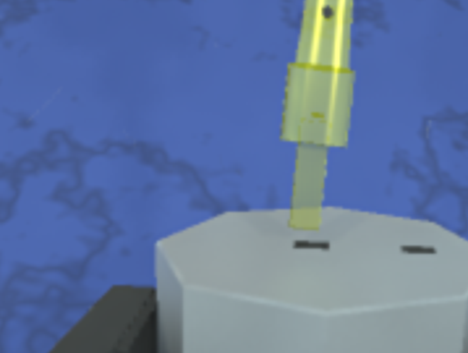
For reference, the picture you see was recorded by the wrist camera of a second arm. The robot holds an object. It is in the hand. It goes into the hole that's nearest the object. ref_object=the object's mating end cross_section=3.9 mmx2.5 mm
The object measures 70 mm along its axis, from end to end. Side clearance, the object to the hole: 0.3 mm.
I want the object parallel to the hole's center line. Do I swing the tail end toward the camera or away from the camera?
Toward

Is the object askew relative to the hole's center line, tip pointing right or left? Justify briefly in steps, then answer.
Tip at (304, 228)
20 mm back along its center line: (320, 80)
If it were straight, that would be at (310, 79)
The difference has a component of 10.2 px right
At about 7.66 px/mm, that's 10.2 / 7.66 = 1.3 mm
Its tail end leans asin(1.3 / 20) = 4° that way, so its tip points left
=> Left

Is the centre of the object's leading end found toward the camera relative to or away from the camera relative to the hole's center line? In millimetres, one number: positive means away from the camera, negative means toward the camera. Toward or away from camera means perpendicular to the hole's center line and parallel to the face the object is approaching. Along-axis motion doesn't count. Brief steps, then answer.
Tip at (304, 228), hole at (311, 244)
Gap along the axis ≈ 3.1 mm
Pushed straight in, it lands at (303, 250)
Its miss has a component of 5.6 px toward the camera
Scale that way ≈ 2.17 px/mm
Offset = 5.6 / 2.17 = 2.6 mm
=> -2.6
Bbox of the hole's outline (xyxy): [294, 241, 327, 248]
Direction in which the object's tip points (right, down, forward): [-0.12, 0.99, 0.05]
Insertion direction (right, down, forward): [-0.07, 0.97, 0.24]
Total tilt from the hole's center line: 11°
